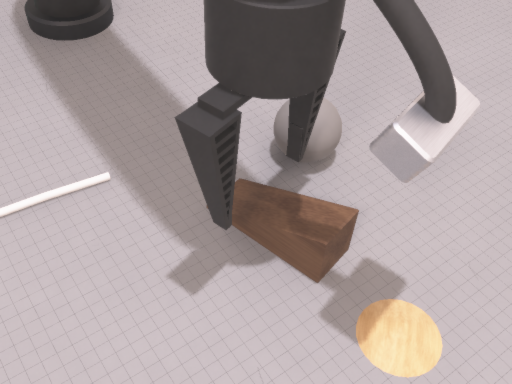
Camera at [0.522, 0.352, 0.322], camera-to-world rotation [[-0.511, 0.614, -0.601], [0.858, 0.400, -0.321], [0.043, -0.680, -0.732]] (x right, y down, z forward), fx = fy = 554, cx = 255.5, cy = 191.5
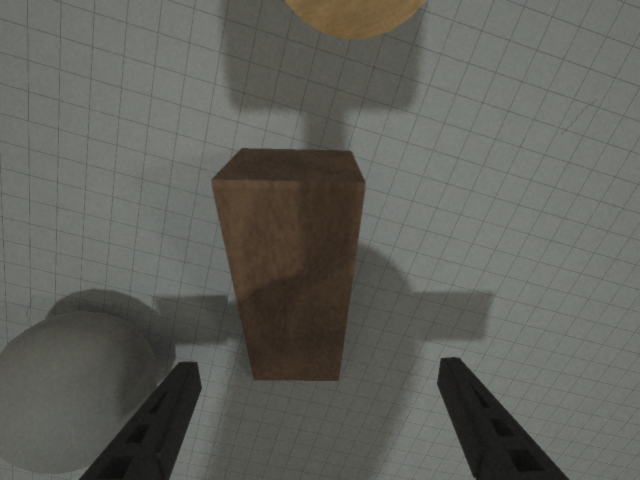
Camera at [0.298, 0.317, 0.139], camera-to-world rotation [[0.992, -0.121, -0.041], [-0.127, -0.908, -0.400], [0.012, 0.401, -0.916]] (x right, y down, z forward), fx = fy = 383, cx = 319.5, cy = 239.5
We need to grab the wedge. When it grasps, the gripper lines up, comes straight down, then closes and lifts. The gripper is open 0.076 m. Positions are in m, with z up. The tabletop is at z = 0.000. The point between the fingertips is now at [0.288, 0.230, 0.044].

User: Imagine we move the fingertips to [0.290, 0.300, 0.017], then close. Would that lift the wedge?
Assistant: No

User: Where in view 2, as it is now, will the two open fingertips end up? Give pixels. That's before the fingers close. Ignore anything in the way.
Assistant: [172, 136] and [417, 133]

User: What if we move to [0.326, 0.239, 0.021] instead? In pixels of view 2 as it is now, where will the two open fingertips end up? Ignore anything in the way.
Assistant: [314, 299] and [524, 295]

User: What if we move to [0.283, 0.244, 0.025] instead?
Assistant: [190, 306] and [408, 302]

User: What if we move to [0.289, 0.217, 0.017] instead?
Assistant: [229, 352] and [420, 348]

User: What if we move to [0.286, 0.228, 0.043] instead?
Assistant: [196, 379] and [430, 375]
